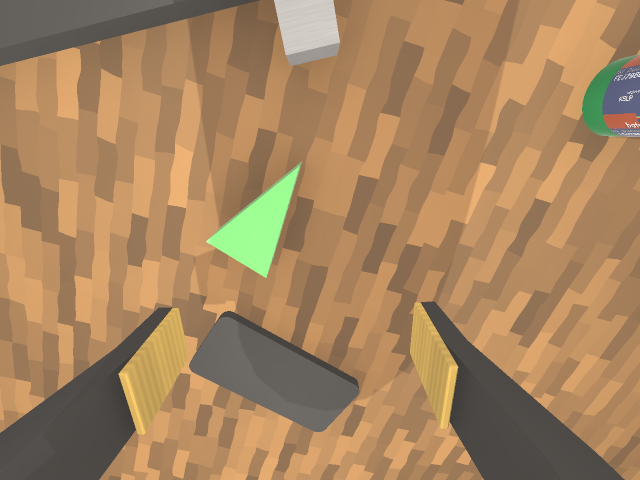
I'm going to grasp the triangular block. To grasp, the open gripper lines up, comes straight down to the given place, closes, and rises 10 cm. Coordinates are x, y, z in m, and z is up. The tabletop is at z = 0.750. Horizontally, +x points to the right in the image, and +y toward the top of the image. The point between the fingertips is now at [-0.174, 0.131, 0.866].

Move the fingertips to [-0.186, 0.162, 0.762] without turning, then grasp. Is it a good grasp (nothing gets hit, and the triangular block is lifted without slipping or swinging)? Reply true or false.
true

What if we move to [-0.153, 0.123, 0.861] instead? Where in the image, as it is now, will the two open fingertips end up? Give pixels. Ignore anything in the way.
[245, 342] and [459, 338]

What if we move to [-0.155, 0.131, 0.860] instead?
[238, 323] and [455, 318]
